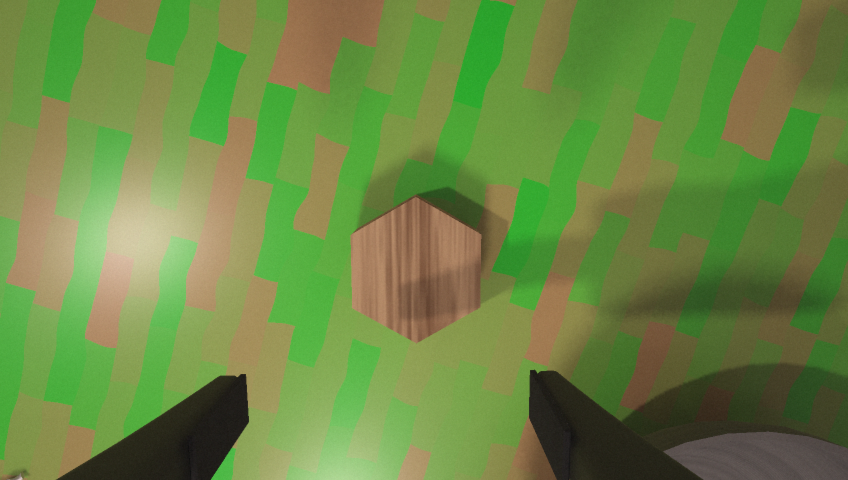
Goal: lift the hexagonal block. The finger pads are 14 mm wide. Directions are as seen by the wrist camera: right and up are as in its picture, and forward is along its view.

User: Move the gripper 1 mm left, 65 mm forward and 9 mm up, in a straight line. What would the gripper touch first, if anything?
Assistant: Nothing

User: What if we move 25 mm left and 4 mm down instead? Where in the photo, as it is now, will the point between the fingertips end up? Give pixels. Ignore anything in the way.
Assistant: (297, 409)

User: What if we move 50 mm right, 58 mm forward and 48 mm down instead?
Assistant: (527, 470)

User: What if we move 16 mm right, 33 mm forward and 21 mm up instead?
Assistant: (441, 302)

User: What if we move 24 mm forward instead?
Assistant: (394, 372)

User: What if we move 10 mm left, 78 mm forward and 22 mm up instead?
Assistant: (378, 288)

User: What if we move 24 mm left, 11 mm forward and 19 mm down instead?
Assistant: (312, 447)
